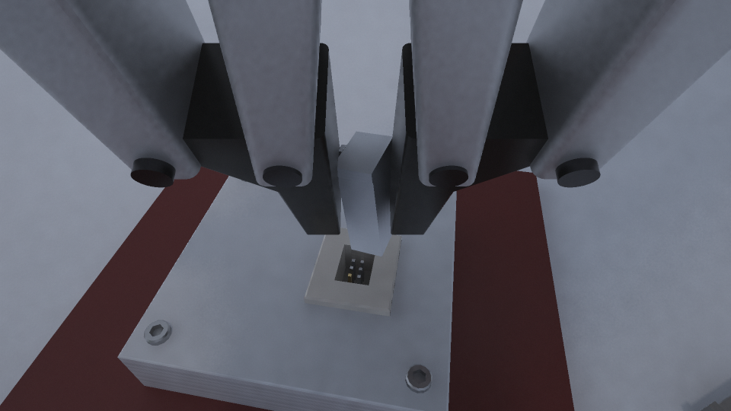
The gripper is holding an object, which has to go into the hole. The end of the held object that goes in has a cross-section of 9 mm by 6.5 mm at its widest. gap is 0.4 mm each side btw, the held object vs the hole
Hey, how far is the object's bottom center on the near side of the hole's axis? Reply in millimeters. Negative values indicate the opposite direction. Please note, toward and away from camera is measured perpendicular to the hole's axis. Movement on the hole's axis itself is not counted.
-0.9
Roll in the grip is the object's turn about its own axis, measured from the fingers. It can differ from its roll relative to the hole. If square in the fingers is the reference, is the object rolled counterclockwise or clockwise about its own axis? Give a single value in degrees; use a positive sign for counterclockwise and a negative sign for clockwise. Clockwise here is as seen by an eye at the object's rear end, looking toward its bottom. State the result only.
-21.8
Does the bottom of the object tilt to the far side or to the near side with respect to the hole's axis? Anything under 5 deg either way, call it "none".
none
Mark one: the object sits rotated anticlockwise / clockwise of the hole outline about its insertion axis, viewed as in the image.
clockwise
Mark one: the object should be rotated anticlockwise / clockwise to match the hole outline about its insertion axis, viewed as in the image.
anticlockwise
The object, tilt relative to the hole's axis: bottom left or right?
right
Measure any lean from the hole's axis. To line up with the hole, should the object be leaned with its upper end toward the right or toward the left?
Its upper end should be leaned toward the right.
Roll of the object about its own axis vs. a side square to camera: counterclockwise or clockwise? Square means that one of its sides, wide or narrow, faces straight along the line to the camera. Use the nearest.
clockwise
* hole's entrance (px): [356, 264]
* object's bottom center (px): [374, 237]
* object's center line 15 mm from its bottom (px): [367, 182]
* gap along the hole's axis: 7.7 mm
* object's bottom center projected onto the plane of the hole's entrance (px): [374, 260]
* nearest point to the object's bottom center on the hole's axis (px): [355, 241]
